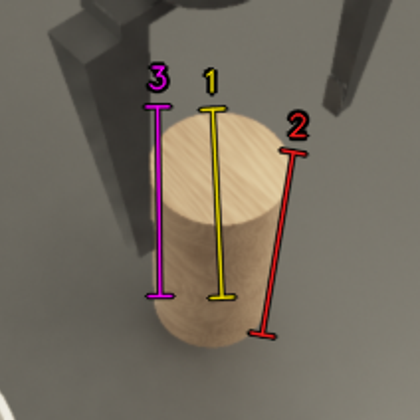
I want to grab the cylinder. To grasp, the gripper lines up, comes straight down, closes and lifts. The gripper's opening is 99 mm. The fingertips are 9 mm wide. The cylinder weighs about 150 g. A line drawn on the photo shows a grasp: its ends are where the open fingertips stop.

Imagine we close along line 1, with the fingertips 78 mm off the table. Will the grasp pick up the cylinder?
Yes.
